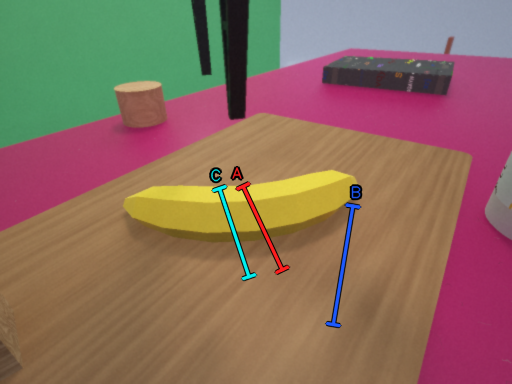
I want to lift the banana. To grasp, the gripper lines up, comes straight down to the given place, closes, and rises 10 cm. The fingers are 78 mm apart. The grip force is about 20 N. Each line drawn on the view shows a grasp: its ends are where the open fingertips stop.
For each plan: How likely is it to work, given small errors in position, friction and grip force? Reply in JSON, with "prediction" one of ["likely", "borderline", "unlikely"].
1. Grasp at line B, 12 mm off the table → {"prediction": "unlikely"}
